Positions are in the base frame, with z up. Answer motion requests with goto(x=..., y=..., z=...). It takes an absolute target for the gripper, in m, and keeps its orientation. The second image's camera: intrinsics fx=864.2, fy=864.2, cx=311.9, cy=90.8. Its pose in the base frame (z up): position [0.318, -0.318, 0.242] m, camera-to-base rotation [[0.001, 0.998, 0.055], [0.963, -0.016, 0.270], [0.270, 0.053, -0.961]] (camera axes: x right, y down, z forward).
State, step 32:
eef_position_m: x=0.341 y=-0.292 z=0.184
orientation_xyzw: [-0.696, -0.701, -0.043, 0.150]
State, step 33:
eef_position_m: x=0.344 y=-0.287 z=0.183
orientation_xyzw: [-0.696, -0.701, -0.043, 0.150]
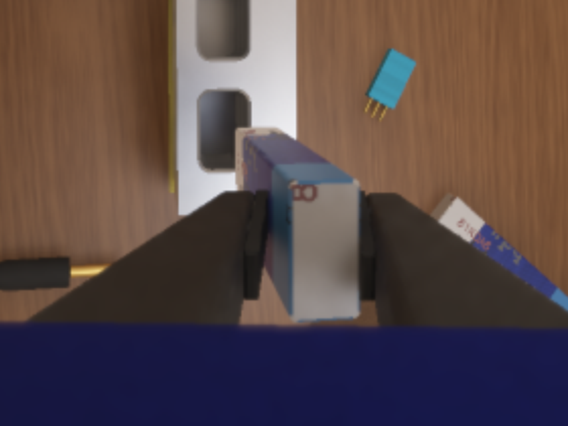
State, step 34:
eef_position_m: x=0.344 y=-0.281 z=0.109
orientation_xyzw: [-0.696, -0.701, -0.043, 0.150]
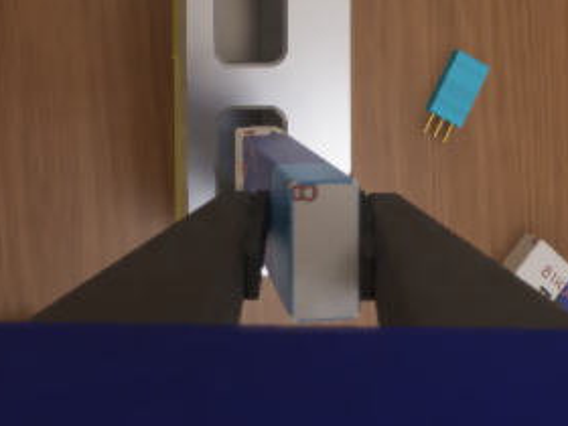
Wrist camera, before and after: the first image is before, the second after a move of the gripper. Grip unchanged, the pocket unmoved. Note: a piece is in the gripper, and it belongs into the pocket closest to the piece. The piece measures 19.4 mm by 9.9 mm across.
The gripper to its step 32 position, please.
goto(x=0.341, y=-0.292, z=0.184)
